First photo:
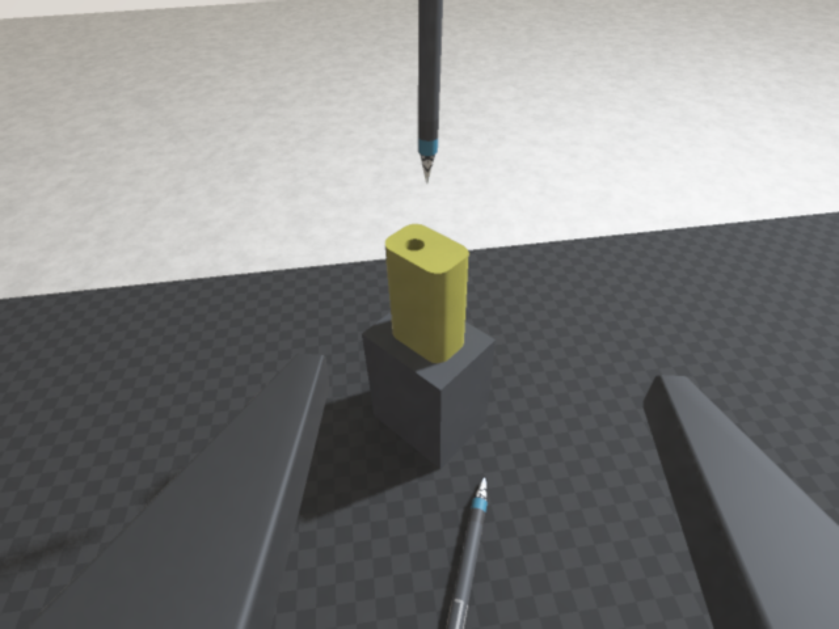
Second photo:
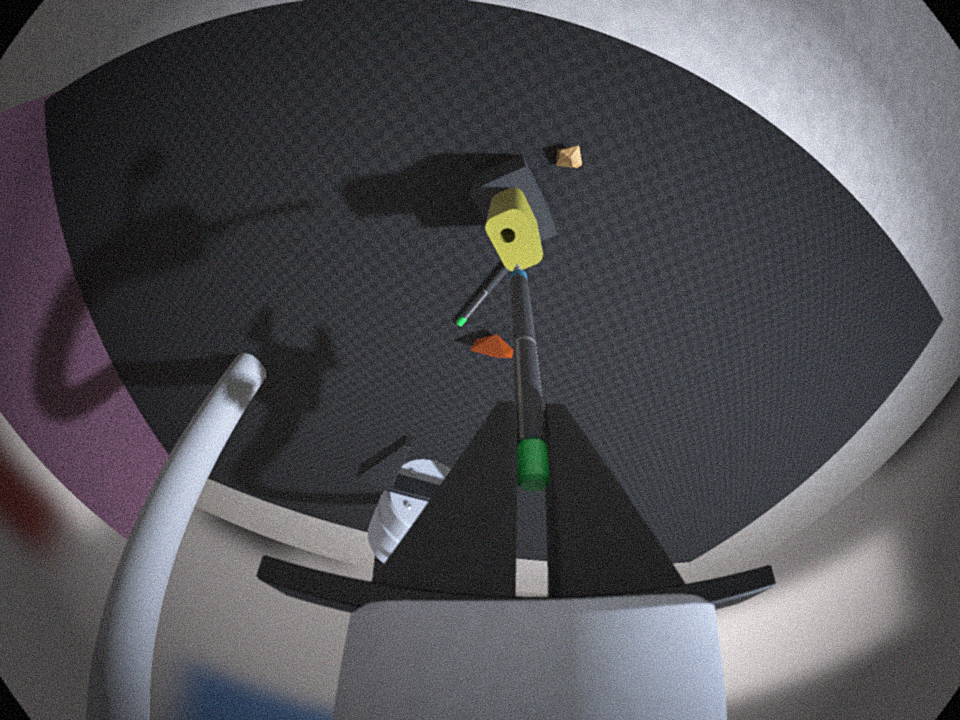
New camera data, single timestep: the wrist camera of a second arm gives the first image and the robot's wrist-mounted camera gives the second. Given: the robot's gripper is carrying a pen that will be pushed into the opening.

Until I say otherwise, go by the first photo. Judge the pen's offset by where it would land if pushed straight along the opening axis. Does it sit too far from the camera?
No.
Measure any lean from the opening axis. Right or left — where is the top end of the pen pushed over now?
It is pushed over to the right.
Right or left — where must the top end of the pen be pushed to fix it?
It must be pushed to the left.
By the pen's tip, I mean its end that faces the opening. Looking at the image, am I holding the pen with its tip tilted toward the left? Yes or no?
Yes
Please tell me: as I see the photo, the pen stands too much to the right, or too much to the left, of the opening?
Too much to the right
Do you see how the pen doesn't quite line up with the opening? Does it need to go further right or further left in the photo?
It needs to go further left.
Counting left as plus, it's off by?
-6.5 mm
